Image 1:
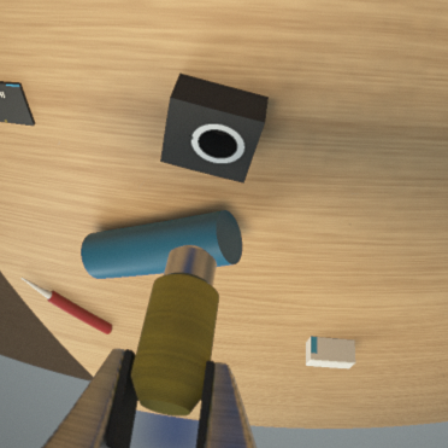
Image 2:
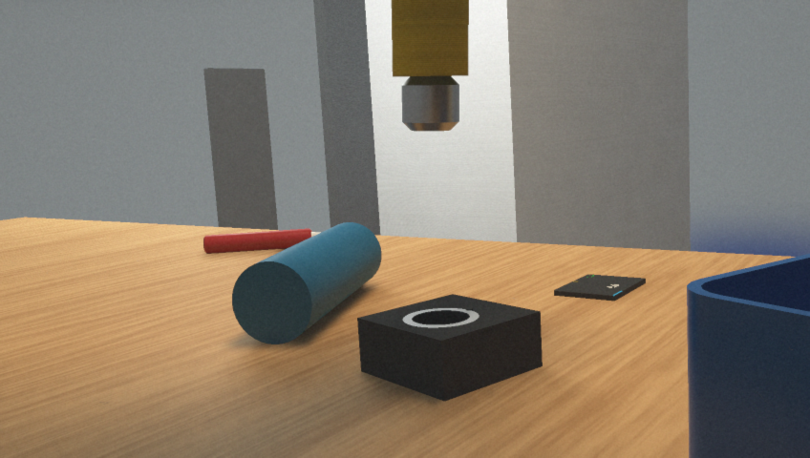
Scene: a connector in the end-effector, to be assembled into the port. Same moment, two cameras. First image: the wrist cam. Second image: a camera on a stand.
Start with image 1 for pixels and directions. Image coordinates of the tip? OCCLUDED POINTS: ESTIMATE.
(193, 255)

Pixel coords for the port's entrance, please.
(217, 144)

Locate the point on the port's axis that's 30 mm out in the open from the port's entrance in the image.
(204, 204)

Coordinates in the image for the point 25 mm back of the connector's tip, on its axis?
(179, 324)

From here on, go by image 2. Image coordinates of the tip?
(430, 130)

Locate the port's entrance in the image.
(440, 317)

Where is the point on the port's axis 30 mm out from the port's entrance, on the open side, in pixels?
(434, 208)

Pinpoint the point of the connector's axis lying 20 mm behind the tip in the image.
(430, 52)

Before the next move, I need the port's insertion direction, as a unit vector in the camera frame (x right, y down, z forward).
[0.06, 0.99, 0.14]

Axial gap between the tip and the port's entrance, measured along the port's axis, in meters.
0.0509 m

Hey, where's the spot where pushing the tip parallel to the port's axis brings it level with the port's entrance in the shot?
(441, 317)

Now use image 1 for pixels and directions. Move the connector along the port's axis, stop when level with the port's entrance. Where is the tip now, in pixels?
(217, 144)

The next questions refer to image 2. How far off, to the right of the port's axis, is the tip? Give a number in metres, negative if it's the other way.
0.0002

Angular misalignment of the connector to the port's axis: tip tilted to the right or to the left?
left

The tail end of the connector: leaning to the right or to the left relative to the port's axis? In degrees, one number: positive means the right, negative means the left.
3

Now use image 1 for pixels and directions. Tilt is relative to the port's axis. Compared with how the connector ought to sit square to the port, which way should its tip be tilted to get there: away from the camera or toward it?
Toward it

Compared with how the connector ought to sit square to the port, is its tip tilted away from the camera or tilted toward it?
Away from the camera
